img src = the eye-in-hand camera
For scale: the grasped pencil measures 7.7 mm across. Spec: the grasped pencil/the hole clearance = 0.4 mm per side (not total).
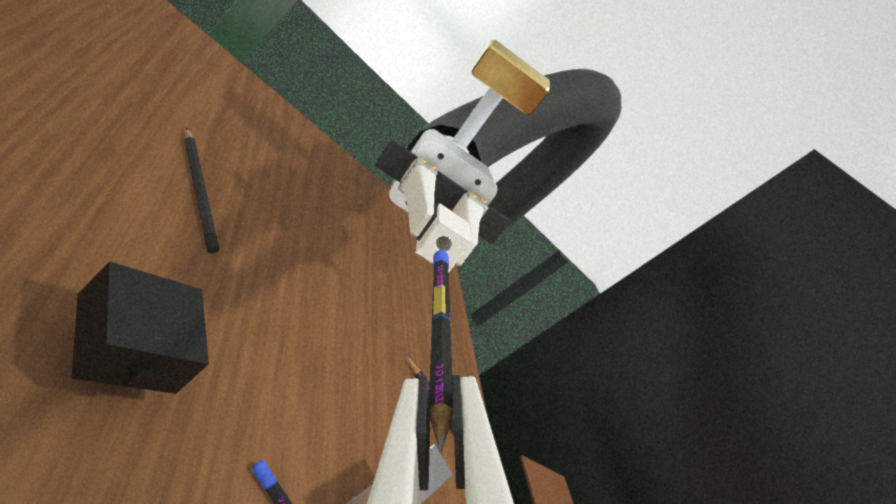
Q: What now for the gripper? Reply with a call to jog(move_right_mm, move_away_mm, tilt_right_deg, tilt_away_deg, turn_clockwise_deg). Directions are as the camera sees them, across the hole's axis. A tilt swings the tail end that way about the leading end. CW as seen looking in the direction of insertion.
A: jog(1.3, 0.6, 0, 0, 0)
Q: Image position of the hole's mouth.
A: [443, 244]
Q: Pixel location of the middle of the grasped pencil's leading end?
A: [441, 256]
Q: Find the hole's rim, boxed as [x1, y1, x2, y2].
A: [435, 236, 451, 251]
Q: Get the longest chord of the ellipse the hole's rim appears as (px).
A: 16 px
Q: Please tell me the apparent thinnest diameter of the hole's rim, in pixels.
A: 15 px
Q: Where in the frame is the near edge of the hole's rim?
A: [443, 236]
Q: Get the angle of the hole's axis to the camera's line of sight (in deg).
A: 18°
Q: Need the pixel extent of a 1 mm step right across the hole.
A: 1.9
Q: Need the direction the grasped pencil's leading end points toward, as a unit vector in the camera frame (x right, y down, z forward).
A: [-0.01, -0.32, 0.95]
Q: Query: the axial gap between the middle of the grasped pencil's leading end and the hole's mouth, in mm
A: 22.6 mm
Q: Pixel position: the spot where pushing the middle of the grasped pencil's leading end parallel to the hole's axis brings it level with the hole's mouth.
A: [441, 242]
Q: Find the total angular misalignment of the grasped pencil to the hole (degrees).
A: 0°
